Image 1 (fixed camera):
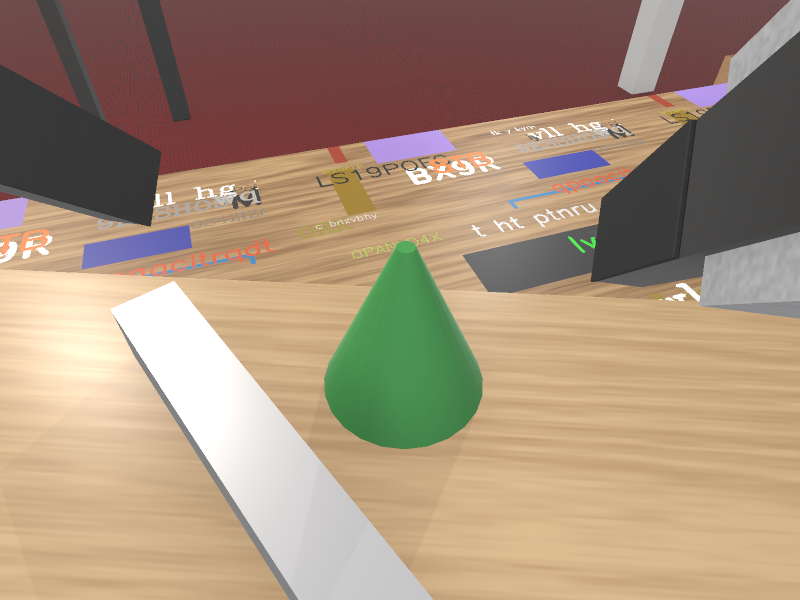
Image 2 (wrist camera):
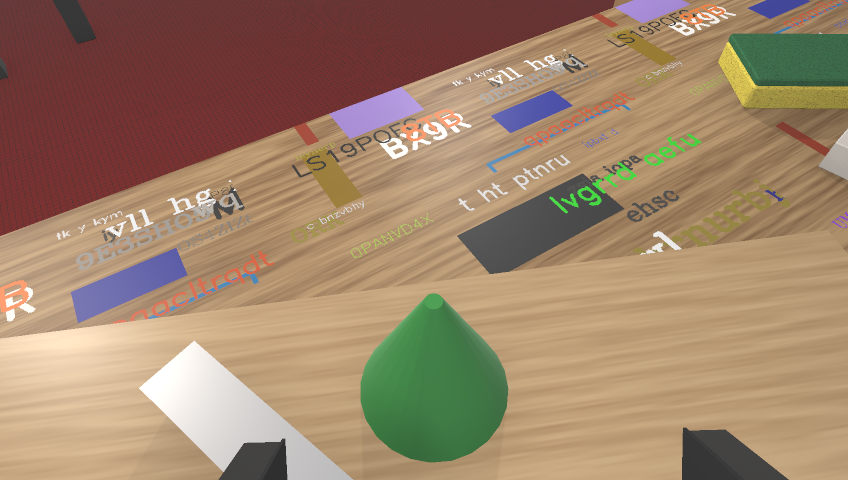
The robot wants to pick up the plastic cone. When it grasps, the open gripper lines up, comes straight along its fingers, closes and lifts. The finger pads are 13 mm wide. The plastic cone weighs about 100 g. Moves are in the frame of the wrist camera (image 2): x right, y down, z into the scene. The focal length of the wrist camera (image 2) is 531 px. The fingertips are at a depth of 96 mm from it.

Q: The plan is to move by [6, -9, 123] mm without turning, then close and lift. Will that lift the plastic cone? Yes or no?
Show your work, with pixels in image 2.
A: Open fingertips: [378, 320] and [551, 315]
Their height above the table: 55 mm
Way in: clear.
The fingers overlap it by 19 mm from their tips.
Width at the pads: 27 mm
Once gripped, the pads press on it about 25° from head-on.
Weight: about 100 g
Center of mass: [433, 366]
The pads can hold that.
Answer: Yes
